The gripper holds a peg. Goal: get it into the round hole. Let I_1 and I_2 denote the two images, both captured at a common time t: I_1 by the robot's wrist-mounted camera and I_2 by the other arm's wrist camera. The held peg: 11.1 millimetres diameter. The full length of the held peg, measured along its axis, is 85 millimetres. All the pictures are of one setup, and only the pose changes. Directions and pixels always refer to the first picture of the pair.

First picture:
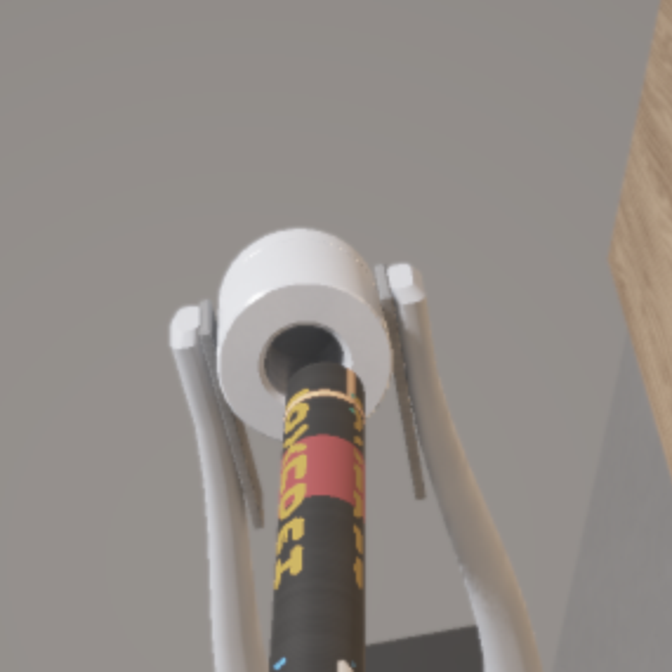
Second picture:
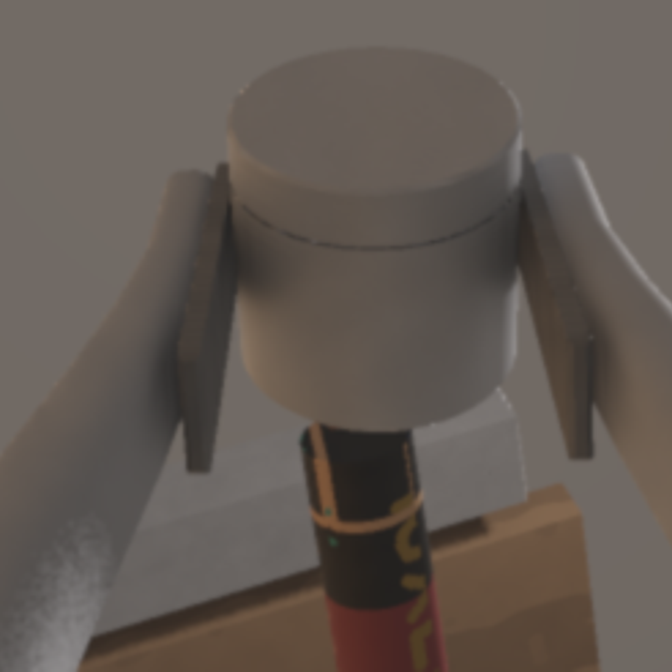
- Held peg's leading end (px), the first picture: (325, 393)

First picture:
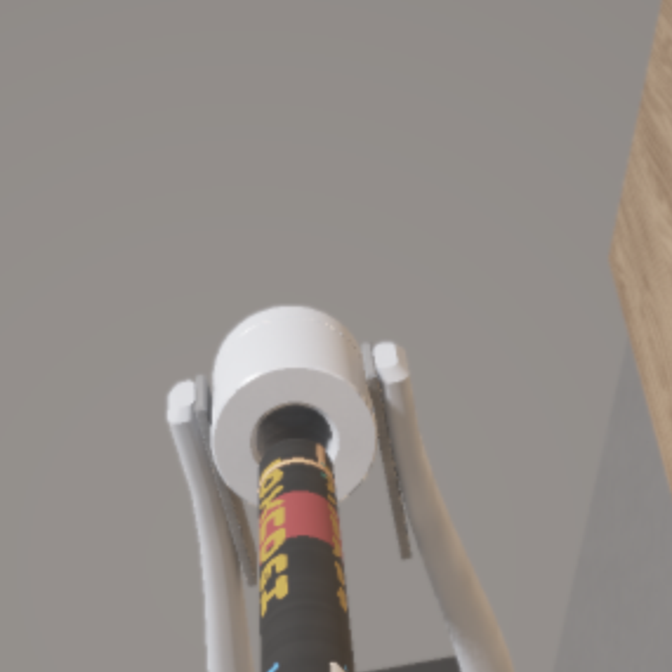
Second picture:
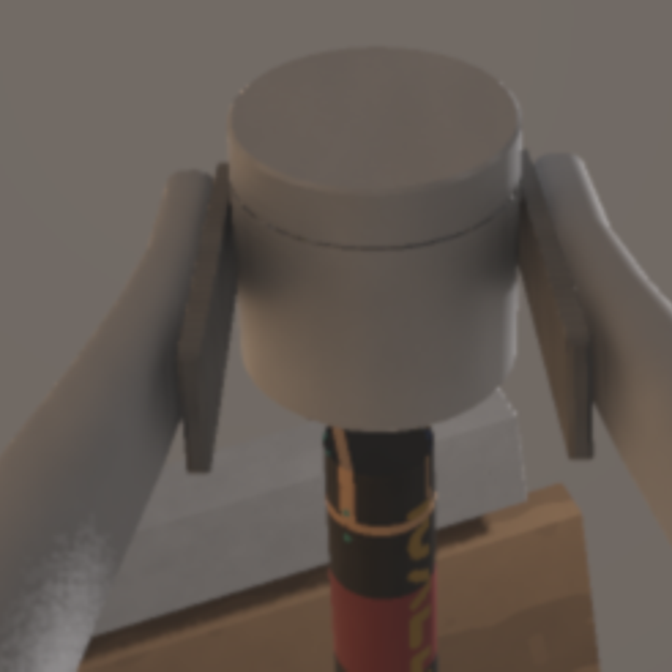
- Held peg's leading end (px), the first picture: (295, 471)

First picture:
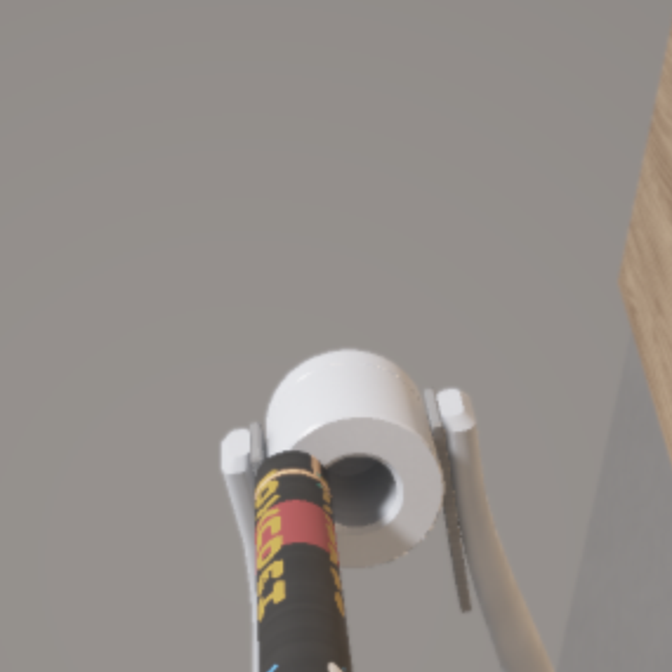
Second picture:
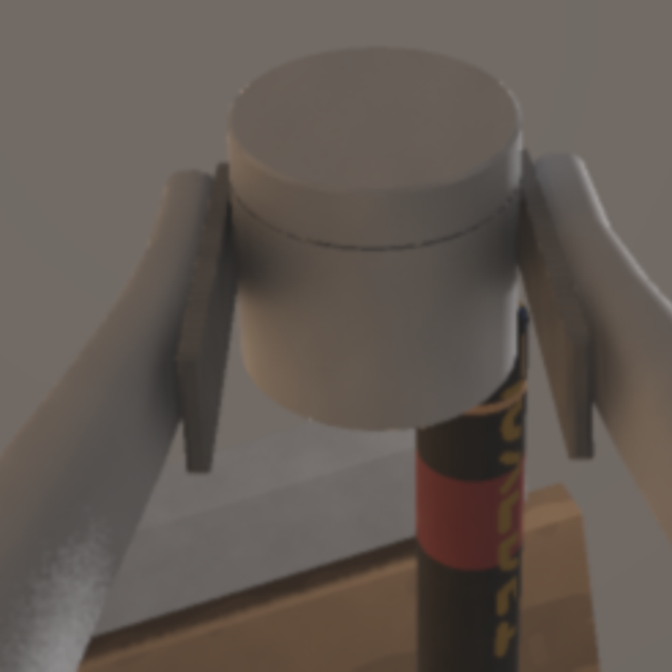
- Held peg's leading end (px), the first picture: (291, 483)

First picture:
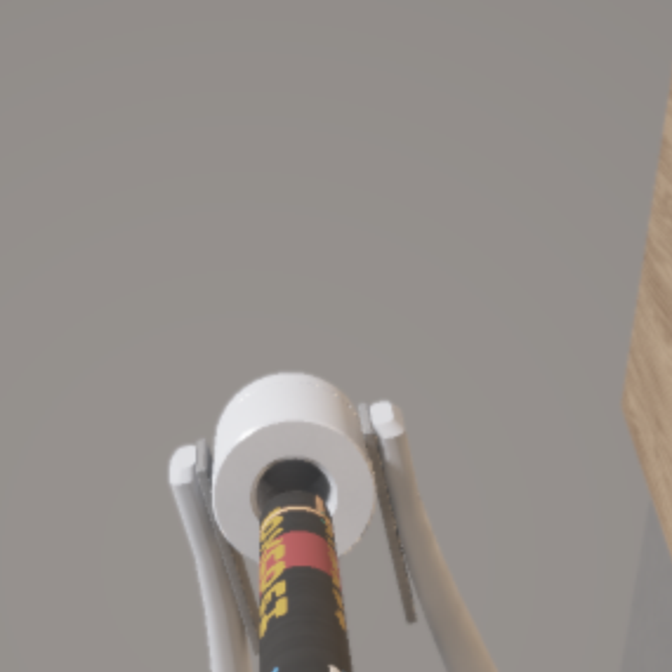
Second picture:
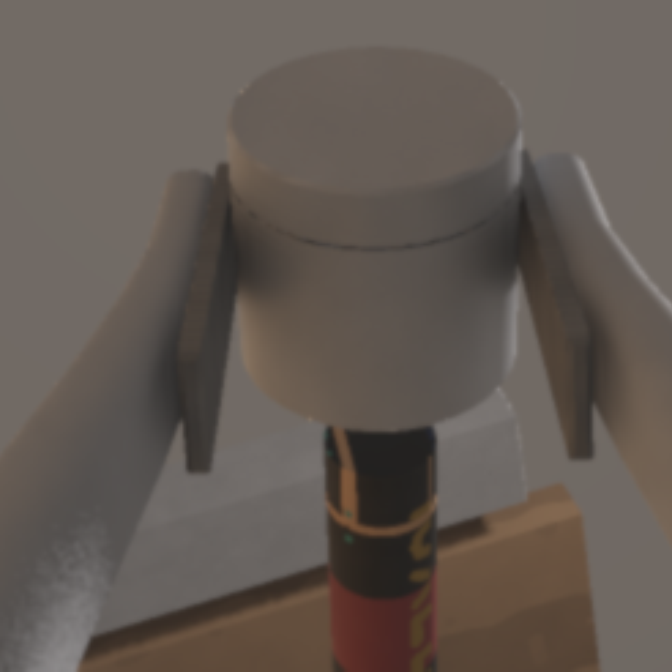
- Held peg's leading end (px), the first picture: (295, 525)

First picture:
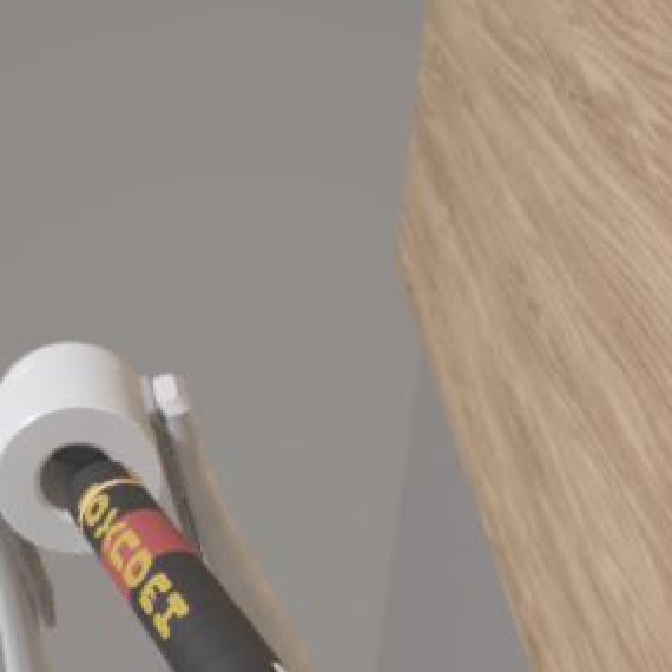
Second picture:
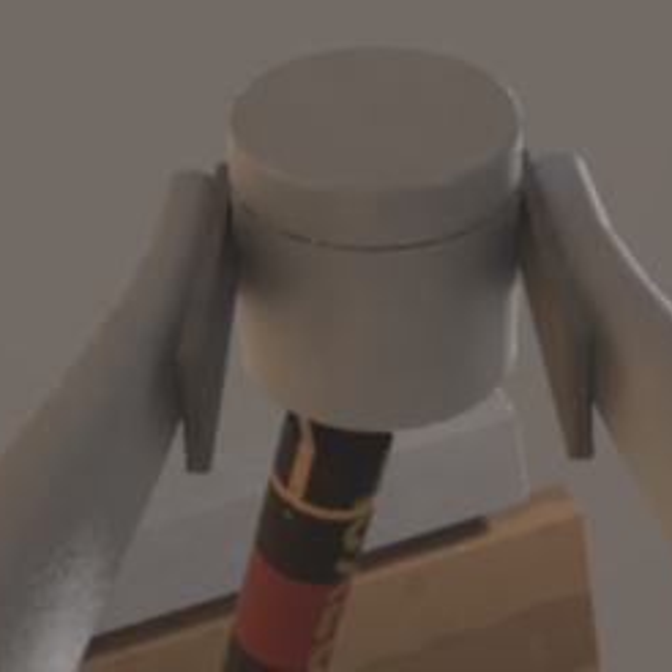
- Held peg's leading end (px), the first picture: (102, 494)
